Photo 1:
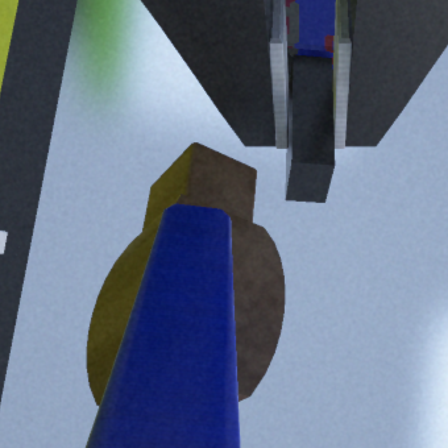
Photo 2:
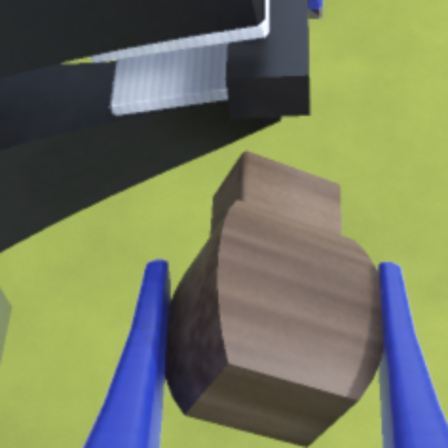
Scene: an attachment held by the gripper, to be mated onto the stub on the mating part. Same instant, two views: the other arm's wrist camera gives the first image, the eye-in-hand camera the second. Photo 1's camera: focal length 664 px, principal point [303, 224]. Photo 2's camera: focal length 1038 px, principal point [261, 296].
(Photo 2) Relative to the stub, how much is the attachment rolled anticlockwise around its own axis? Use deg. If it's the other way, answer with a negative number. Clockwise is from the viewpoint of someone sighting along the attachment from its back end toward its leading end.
-29.7

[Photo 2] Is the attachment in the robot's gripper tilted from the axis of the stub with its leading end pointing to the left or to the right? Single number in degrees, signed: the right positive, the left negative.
0.6

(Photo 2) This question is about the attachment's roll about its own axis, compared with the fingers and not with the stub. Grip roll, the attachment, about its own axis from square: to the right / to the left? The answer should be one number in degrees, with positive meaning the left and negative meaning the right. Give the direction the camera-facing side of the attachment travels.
-25.9

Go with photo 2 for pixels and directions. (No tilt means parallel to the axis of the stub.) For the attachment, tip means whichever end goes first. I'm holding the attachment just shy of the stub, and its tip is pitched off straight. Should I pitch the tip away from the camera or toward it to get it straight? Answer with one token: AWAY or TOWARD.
AWAY

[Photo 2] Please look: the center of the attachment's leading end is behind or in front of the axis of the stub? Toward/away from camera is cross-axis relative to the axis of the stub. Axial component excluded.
Behind

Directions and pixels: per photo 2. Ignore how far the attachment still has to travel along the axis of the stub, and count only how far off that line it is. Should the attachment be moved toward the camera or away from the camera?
toward the camera

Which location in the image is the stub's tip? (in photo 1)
[309, 183]

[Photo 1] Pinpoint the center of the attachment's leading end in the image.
[202, 178]

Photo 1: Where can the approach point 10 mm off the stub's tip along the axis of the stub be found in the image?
[309, 235]

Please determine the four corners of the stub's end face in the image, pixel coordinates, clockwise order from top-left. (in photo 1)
[291, 162], [335, 165], [325, 203], [285, 200]

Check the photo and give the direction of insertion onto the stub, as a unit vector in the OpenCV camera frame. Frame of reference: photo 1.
[0.00, -0.85, 0.52]

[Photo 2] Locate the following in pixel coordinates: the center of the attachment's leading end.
[276, 191]

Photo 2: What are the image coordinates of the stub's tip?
[268, 97]

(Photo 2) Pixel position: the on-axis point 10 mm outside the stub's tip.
[267, 149]

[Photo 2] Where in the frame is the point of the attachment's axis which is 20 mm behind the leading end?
[273, 300]

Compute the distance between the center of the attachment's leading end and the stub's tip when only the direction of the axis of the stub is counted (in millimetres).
0.4 mm

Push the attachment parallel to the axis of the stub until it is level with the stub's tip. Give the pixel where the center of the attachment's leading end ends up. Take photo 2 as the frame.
[276, 189]

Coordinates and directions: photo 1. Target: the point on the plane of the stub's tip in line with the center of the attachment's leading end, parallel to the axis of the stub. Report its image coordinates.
[203, 176]
